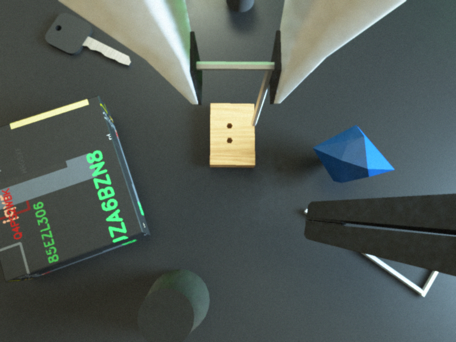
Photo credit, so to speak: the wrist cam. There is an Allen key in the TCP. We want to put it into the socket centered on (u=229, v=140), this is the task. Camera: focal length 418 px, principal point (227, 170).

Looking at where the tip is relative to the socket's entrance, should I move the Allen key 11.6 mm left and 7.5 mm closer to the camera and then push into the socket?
Not yet. Tilt the Allen key's top 4° farther from the camera, pivoting on its tip. Then make that move, and slide it straight in.
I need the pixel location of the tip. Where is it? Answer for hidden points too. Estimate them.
(253, 123)
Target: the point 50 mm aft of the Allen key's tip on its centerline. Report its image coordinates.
(261, 96)
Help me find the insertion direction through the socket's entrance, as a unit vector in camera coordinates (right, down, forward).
[-0.04, 0.21, 0.98]
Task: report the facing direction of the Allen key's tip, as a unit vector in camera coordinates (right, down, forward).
[-0.02, 0.15, 0.99]
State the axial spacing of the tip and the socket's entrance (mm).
18.9 mm
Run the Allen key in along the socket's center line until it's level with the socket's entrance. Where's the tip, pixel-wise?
(250, 133)
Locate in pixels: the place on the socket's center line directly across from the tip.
(231, 131)
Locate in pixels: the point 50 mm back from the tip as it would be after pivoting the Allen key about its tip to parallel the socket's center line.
(264, 89)
